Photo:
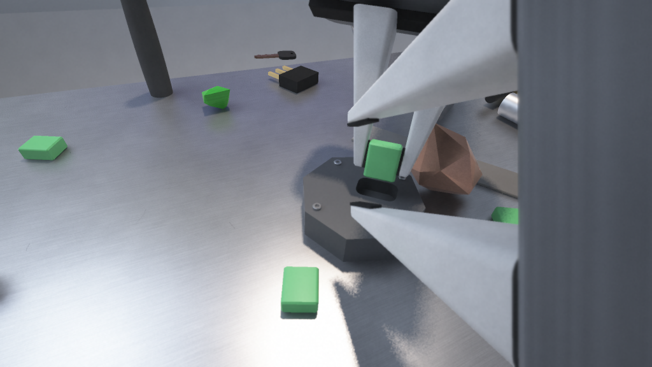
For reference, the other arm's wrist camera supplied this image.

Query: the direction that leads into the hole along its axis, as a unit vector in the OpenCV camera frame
[-0.06, 0.75, 0.66]

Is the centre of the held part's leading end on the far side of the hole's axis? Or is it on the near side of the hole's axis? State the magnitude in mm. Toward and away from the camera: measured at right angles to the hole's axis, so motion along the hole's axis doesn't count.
Near side, 3 mm

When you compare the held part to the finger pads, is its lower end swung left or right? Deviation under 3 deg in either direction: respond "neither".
neither

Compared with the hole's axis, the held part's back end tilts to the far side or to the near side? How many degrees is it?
Far side, 17 deg

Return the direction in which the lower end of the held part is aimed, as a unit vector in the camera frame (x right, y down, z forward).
[-0.12, 0.90, 0.42]

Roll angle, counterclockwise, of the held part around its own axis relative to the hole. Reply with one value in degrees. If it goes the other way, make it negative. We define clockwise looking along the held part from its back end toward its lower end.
0

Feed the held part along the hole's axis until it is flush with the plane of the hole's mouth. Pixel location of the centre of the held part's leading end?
(376, 191)

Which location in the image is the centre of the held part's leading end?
(379, 177)

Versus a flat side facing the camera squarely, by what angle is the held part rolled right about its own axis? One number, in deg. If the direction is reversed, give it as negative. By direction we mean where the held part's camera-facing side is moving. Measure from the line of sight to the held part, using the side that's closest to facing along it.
-2

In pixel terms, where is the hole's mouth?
(376, 189)
